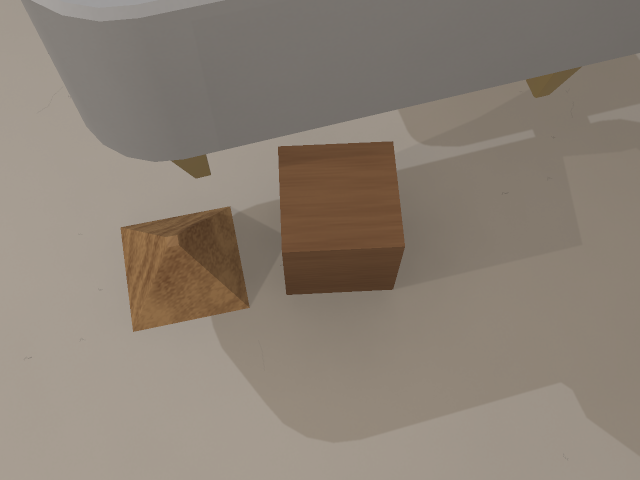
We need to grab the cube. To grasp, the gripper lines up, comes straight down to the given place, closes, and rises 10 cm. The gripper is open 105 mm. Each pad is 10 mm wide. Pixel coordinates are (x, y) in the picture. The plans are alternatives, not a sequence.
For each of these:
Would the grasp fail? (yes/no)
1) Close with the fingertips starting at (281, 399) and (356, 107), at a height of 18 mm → no
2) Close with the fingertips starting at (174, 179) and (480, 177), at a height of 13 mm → no
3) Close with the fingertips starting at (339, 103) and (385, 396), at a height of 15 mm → no
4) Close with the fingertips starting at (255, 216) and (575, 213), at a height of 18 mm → no
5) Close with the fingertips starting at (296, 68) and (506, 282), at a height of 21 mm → yes
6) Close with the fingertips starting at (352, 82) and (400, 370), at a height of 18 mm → no
